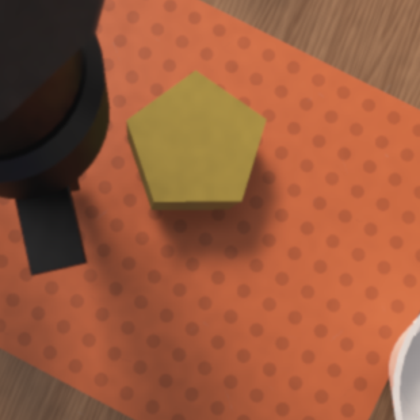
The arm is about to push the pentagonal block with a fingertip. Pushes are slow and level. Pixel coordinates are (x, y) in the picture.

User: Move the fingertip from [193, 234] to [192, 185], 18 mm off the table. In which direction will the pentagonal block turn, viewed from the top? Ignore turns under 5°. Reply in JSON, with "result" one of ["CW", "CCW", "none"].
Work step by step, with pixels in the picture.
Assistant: In the picture, it goes mostly up.
The center of mass is at [192, 150].
The push's line passes through the center of mass.
Pushing up, through the center of mass, slides it with almost no turn.
Answer: {"result": "none"}
